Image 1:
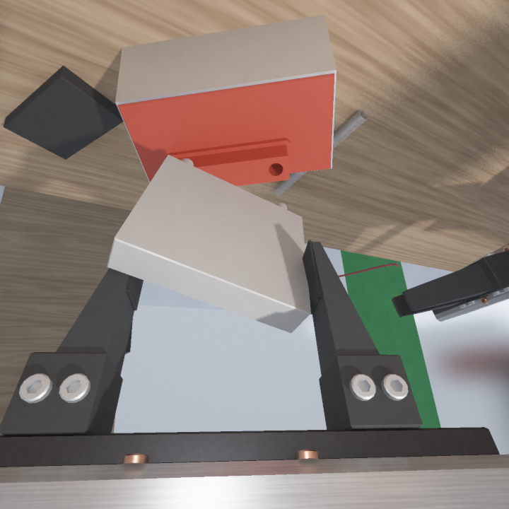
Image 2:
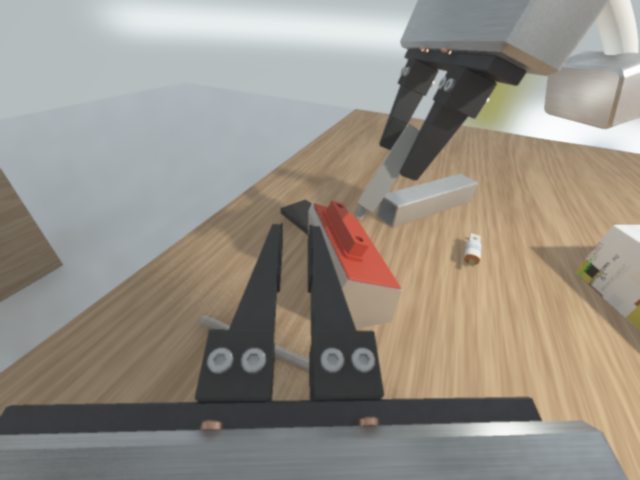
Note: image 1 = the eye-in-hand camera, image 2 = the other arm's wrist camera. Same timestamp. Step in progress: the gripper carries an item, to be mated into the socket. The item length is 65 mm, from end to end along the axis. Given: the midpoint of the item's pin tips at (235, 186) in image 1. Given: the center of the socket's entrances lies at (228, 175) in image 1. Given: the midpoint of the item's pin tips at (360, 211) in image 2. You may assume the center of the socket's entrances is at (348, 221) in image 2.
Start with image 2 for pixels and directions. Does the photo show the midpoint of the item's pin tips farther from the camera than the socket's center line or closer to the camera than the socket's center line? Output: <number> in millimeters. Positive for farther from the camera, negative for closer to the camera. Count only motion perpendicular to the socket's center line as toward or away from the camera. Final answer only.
-2.6
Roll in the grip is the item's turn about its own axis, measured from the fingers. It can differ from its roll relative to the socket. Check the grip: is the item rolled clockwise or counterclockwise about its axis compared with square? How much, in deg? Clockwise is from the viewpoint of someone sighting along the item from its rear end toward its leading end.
Clockwise, 20.8°
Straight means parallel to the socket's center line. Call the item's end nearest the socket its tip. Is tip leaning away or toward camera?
toward
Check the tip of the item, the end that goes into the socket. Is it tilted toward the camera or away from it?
Toward the camera
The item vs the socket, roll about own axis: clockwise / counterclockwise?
Clockwise
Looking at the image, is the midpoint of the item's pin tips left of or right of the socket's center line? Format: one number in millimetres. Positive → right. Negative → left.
3.7
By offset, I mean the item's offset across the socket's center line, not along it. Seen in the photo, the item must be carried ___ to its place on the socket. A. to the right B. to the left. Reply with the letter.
B
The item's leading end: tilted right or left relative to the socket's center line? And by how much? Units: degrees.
Left, 2.8°
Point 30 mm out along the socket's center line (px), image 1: (225, 214)
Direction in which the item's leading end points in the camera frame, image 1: [0.06, -0.64, 0.76]
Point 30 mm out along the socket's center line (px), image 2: (368, 188)
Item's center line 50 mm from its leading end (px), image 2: (400, 151)
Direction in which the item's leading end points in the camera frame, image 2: [-0.50, 0.78, 0.37]
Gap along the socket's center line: 12.8 mm
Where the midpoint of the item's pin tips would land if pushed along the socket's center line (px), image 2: (352, 224)
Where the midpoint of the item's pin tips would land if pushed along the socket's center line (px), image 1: (236, 171)
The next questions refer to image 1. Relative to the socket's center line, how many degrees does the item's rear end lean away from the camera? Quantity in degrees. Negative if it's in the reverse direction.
-4.9
